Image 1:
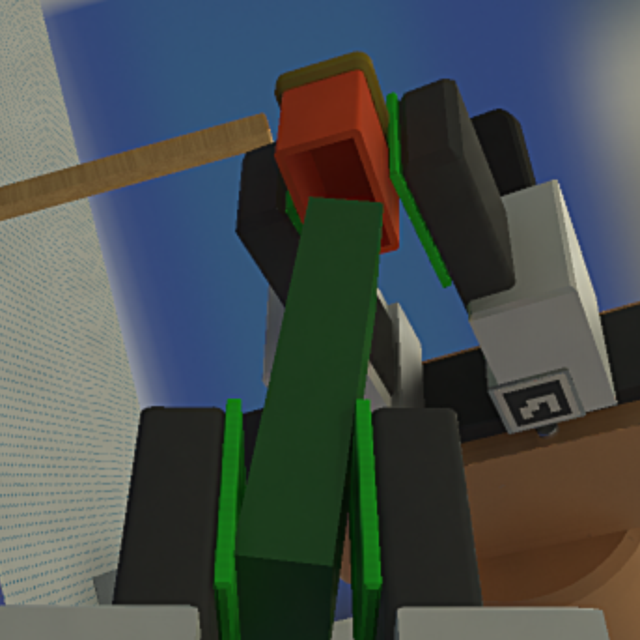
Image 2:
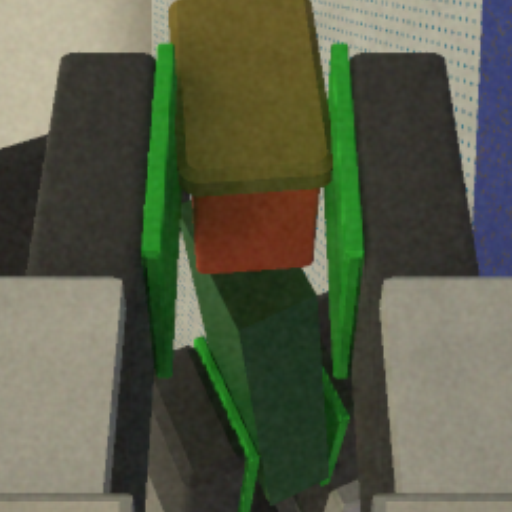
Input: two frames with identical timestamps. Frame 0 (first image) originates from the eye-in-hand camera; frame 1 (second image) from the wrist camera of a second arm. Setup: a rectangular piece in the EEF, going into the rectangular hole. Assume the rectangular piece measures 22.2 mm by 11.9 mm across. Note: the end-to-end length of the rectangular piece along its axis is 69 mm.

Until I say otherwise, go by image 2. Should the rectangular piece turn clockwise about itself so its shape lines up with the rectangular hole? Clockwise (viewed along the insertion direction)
No

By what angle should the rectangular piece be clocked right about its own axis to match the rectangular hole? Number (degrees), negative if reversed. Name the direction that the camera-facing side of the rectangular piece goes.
-20

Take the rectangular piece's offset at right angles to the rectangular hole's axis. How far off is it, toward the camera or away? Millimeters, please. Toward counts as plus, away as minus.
+2.3 mm

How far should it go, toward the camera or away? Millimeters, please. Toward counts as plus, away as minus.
-2.3 mm

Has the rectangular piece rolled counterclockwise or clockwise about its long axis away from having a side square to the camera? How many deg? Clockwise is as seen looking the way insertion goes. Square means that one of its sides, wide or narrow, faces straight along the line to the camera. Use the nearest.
Clockwise, 17°

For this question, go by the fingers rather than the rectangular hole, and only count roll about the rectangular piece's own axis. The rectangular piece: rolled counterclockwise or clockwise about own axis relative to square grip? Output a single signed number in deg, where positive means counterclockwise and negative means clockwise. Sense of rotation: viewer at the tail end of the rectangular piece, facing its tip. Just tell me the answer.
0

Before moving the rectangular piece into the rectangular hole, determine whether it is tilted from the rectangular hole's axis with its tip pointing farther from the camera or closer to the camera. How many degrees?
Closer, 1°

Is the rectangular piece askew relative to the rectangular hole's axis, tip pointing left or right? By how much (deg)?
Left, 5°

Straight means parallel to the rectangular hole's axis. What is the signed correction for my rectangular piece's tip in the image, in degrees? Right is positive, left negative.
5°

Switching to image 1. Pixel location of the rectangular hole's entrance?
(339, 202)

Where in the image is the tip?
(344, 255)

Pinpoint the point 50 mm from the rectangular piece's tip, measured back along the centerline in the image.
(303, 489)

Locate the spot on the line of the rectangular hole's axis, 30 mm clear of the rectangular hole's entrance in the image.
(332, 316)

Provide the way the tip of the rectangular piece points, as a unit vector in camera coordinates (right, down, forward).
[0.14, -0.75, 0.64]

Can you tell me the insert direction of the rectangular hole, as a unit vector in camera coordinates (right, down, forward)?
[0.06, -0.74, 0.67]

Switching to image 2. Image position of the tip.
(244, 249)

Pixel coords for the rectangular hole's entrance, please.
(247, 187)

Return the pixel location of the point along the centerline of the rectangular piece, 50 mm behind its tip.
(267, 395)

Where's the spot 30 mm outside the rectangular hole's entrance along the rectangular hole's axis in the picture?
(246, 296)

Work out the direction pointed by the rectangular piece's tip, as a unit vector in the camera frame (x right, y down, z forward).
[-0.07, -0.62, -0.78]

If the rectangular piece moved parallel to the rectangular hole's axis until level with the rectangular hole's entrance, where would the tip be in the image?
(244, 201)

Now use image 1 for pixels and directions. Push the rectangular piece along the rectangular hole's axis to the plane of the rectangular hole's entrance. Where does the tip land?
(346, 211)
